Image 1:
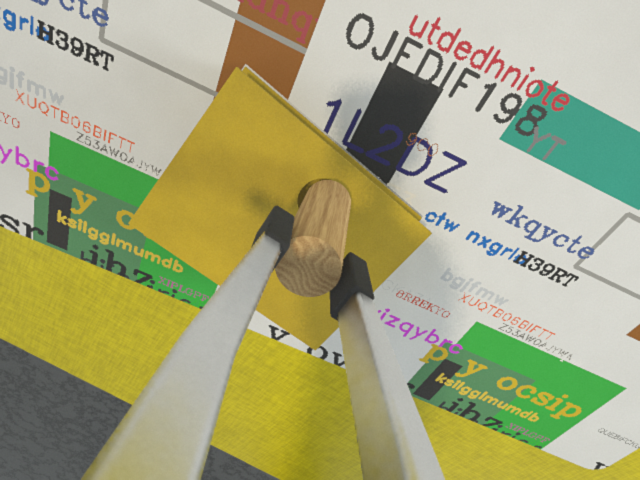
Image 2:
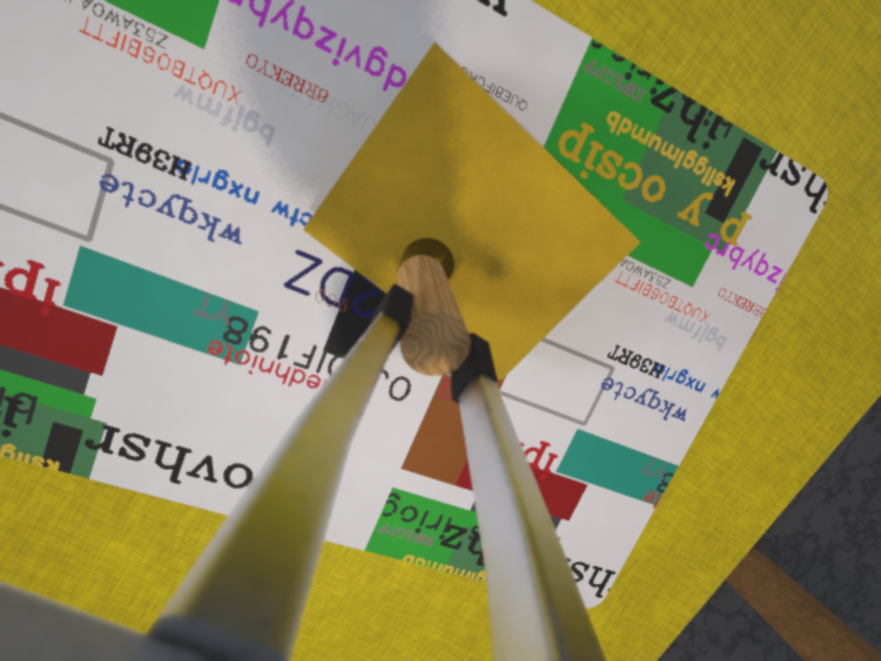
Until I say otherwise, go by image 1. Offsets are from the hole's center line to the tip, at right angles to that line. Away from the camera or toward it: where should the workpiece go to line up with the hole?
Away from it
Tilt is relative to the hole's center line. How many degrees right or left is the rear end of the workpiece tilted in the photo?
6° left.
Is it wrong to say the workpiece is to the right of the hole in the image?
No
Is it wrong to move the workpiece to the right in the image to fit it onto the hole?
Yes
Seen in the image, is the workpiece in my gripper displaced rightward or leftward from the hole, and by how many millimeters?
Rightward, 2.8 mm
